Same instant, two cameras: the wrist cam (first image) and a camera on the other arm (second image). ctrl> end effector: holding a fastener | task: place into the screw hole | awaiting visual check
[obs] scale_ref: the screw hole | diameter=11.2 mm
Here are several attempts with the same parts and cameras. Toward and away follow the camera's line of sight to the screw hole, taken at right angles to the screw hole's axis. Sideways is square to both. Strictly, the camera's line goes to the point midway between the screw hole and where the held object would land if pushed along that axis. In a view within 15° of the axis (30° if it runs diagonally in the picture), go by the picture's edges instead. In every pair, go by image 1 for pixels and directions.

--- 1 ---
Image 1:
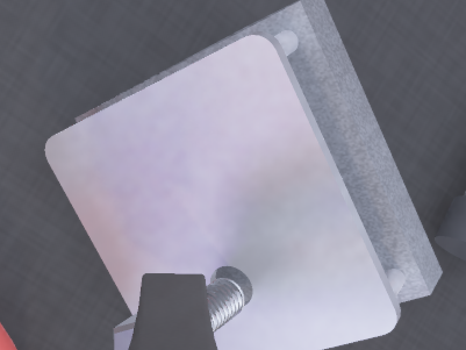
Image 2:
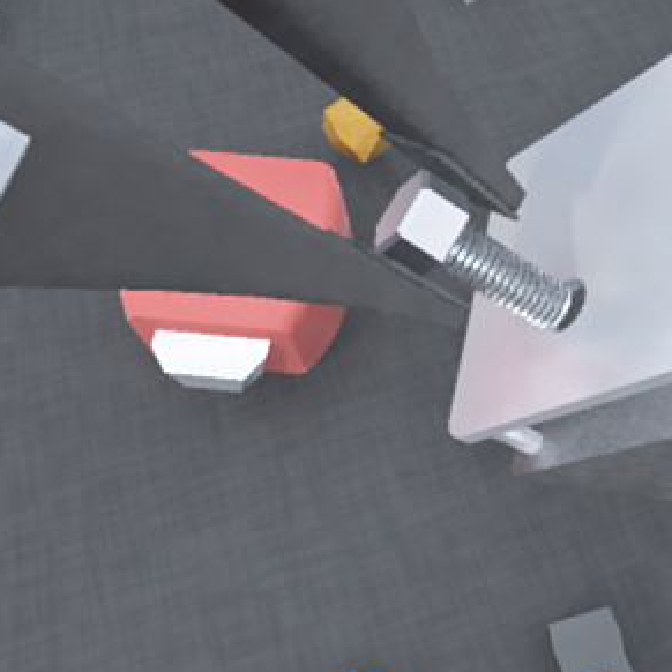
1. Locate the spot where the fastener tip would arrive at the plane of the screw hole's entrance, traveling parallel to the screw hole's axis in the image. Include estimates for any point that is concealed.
(230, 293)
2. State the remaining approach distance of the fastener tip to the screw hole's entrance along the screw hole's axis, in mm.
1.4 mm

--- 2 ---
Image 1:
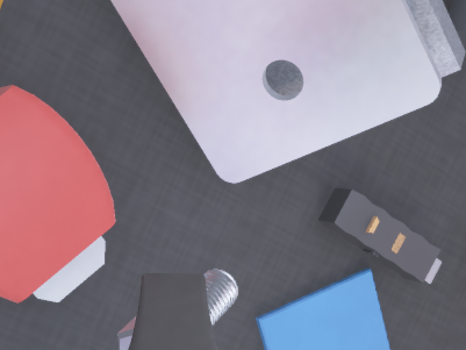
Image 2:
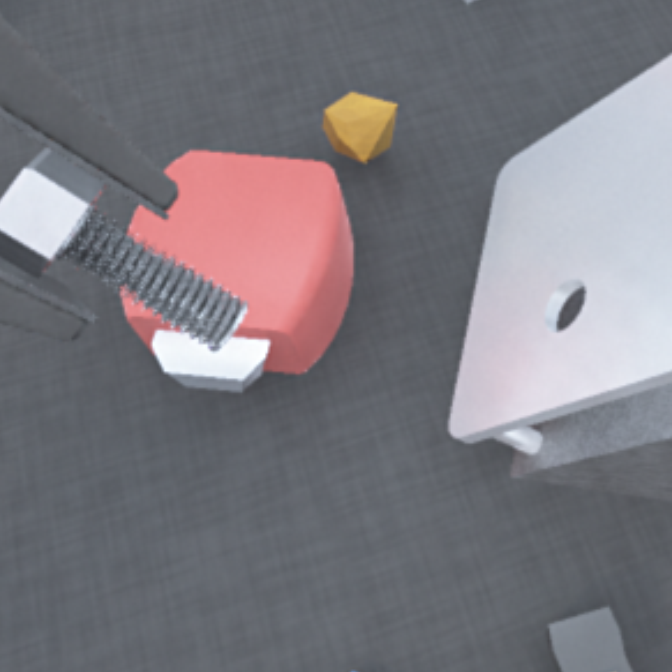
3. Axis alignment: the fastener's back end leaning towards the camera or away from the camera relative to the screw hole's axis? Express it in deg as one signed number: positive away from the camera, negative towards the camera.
-3
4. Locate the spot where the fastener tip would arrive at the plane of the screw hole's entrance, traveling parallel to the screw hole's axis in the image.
(278, 179)
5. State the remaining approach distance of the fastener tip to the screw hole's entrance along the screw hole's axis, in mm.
53.4 mm

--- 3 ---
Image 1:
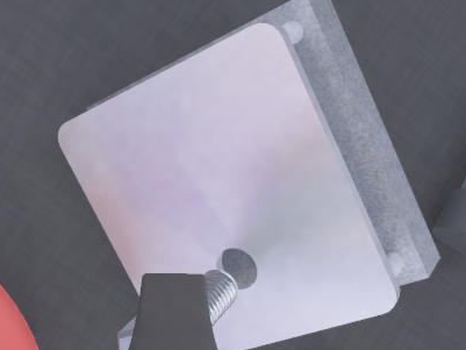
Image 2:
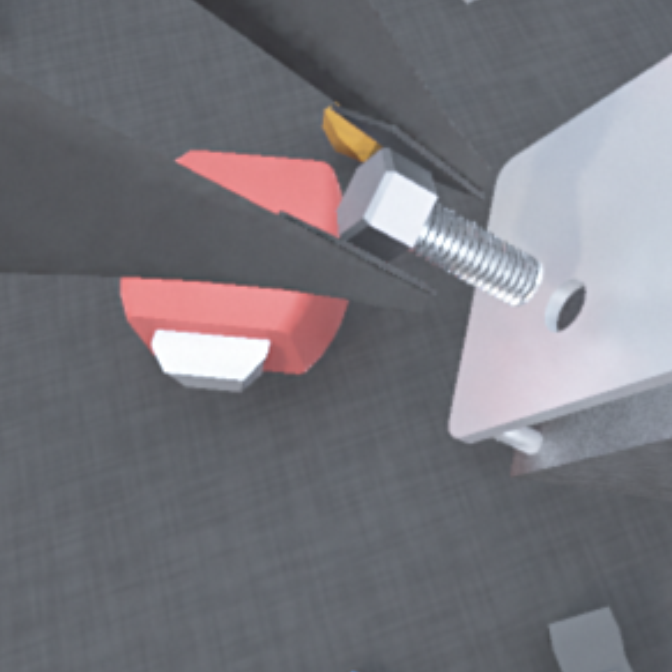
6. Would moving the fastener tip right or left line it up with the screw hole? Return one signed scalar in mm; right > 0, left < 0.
-0.3
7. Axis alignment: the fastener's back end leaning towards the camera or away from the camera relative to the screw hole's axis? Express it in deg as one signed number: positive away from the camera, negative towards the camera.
1
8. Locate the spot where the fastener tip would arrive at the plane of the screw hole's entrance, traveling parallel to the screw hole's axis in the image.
(237, 269)
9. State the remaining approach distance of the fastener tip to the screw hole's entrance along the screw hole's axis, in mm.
9.9 mm

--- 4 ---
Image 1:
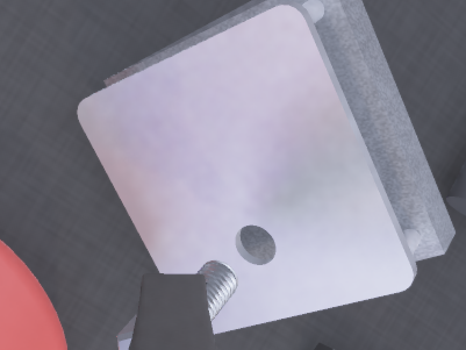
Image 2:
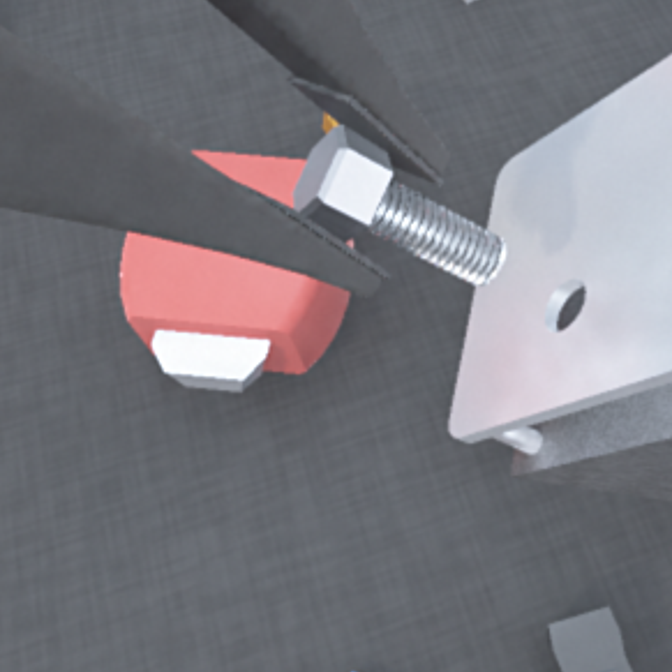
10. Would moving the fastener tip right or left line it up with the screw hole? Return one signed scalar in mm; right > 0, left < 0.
1.2
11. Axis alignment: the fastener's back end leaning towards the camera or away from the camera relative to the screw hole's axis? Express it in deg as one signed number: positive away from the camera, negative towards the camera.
2
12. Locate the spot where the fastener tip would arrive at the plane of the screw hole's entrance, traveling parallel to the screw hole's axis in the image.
(250, 243)
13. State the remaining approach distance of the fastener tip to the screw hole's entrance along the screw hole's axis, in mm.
17.6 mm

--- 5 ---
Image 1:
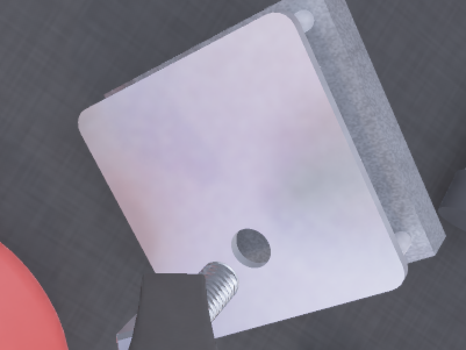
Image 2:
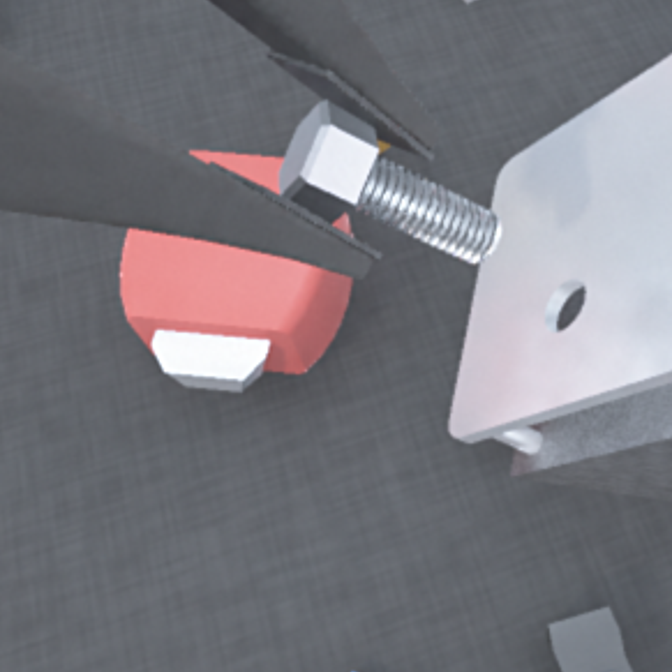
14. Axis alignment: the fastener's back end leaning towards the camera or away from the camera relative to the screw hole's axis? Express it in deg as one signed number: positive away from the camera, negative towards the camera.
4
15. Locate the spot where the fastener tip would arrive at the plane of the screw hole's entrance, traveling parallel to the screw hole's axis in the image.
(258, 240)
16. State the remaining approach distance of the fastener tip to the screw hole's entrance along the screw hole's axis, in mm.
22.1 mm

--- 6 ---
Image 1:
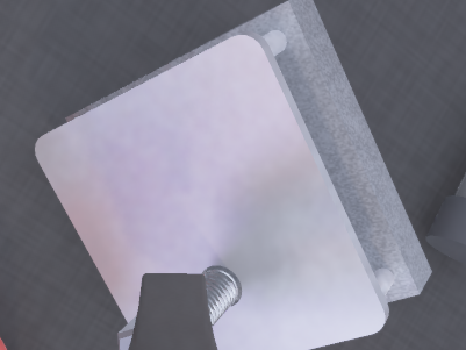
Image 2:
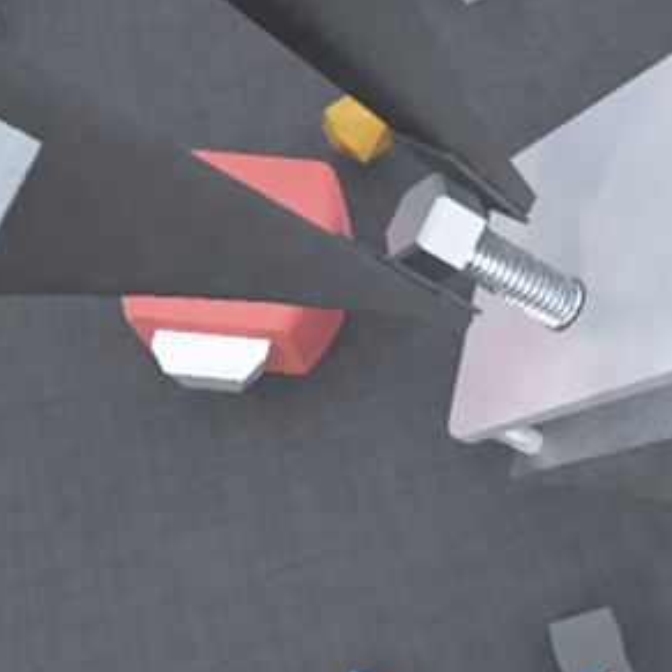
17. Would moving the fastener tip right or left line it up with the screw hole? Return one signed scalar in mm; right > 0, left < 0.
0.0
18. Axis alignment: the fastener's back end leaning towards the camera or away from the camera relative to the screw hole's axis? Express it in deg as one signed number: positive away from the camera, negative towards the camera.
0
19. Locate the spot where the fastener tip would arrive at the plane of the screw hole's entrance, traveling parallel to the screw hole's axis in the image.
(220, 286)
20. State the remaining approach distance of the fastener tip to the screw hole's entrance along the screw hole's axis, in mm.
0.2 mm
